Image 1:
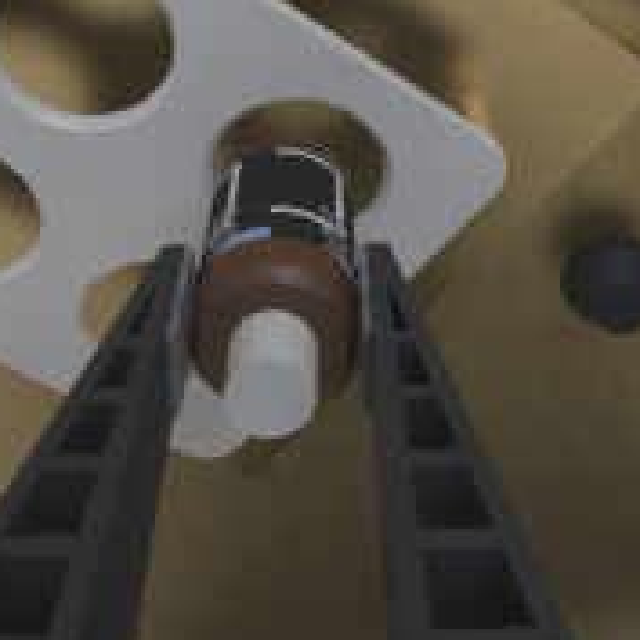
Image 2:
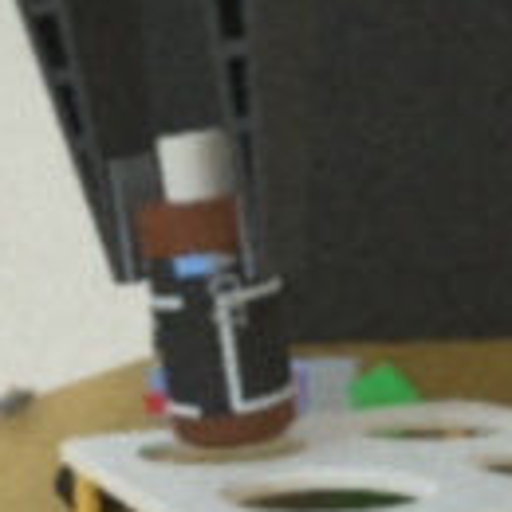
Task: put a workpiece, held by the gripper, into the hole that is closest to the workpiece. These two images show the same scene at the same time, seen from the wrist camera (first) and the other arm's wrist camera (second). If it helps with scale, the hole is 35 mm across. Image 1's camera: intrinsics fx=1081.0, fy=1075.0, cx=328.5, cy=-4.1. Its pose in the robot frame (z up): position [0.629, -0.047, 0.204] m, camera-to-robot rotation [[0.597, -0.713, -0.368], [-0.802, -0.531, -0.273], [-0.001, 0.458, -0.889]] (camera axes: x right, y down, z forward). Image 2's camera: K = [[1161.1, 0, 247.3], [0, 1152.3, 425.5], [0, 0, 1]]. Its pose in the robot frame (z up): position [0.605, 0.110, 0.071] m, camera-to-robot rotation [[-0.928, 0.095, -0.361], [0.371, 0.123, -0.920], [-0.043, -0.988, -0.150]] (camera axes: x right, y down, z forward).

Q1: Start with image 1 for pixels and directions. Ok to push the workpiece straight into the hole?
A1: Not yet. Tilt the workpiece's rear end 10 degrees away from the camera, pivoting on its leading end. Then guide it straight in.
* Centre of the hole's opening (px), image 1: (297, 177)
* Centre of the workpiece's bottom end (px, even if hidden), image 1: (283, 192)
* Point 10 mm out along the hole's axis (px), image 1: (296, 209)
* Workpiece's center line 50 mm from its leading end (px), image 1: (273, 346)
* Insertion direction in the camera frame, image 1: [0.00, -0.46, 0.89]
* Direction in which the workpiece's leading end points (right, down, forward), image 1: [-0.01, -0.30, 0.95]
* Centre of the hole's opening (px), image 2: (224, 448)
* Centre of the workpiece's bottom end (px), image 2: (236, 431)
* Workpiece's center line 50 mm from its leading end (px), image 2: (201, 197)
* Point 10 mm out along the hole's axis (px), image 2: (222, 402)
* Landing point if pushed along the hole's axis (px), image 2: (237, 448)
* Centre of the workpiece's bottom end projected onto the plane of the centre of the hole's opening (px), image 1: (284, 181)
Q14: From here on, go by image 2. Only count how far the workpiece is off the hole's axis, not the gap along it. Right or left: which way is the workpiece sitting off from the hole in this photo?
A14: right
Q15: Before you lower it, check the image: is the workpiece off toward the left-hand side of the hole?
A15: No
